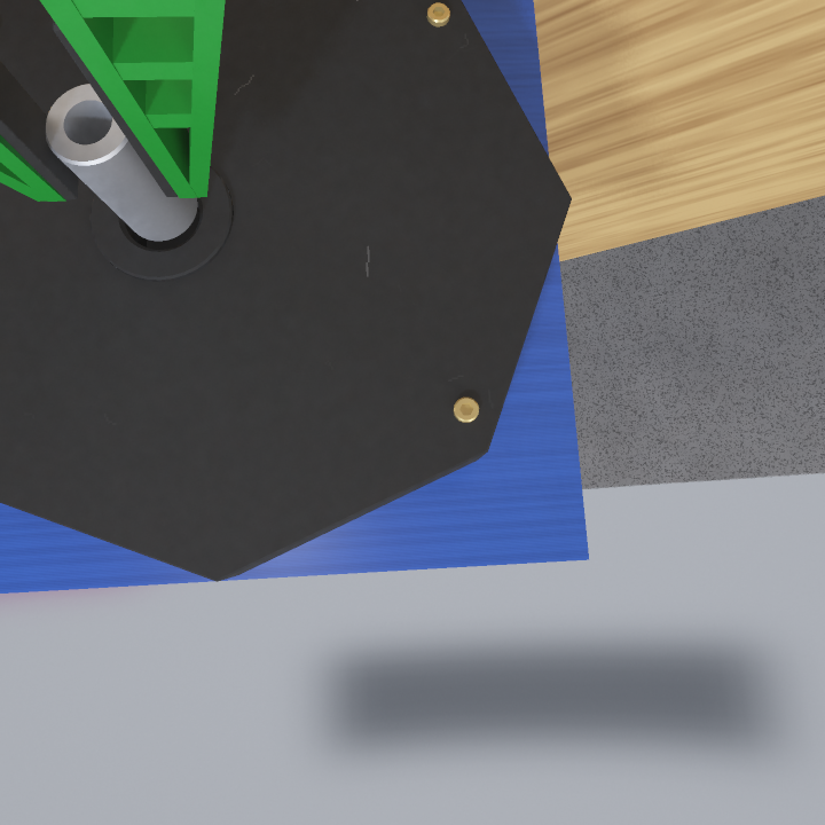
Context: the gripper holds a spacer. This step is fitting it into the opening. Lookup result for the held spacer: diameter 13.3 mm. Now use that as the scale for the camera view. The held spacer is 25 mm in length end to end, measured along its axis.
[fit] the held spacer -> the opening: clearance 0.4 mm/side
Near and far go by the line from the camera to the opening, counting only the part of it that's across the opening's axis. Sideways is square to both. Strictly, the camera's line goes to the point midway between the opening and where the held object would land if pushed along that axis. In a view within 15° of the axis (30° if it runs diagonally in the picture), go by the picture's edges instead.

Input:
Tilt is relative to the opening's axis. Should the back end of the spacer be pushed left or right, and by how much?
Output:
Right, 3.2°
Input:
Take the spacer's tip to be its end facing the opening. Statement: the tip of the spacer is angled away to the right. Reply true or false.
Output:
true
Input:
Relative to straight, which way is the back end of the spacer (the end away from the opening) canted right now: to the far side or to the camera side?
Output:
Far side
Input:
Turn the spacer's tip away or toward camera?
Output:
away
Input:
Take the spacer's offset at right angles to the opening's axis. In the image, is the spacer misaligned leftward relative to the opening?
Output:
No
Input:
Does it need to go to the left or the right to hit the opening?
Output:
left
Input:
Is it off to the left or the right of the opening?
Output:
right
